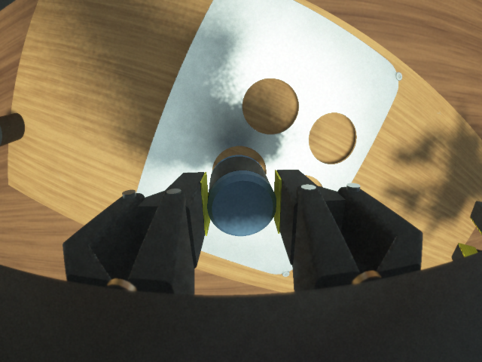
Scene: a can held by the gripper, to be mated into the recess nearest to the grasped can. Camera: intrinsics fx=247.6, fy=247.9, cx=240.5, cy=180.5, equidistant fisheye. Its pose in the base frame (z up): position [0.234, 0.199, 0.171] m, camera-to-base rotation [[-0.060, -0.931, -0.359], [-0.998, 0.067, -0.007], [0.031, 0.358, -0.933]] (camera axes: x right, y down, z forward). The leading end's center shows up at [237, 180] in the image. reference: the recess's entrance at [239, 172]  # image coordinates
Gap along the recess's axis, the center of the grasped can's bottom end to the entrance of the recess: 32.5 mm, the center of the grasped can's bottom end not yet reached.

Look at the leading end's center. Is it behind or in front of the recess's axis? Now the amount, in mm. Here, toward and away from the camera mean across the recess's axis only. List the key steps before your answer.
Leading end at [237, 180], recess at [239, 172]
Gap along the axis ≈ 32.5 mm
Pushed straight in, it lands at [236, 162]
Its miss has a component of 10.2 px toward the viewer
Scale that way ≈ 1.47 px/mm
Offset = 10.2 / 1.47 = 6.9 mm
Answer: In front, 6.9 mm

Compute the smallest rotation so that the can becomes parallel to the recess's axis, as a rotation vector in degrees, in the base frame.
[-2, 1, 0]

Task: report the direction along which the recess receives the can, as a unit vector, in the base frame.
[0.00, 0.00, -1.00]

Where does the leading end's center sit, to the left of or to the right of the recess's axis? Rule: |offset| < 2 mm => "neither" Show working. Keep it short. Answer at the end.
Leading end at [237, 180], recess at [239, 172]
Gap along the axis ≈ 32.5 mm
Pushed straight in, it lands at [236, 162]
Its miss has a component of 1.8 px to the left
Scale that way ≈ 1.54 px/mm
Offset = 1.8 / 1.54 = 1.2 mm
Answer: neither
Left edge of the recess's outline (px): [212, 174]
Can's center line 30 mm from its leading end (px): [242, 207]
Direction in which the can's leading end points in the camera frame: [-0.07, -0.36, 0.93]
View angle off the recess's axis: 19 deg
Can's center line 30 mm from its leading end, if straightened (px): [239, 206]
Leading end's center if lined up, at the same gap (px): [240, 192]
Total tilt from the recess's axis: 3 deg
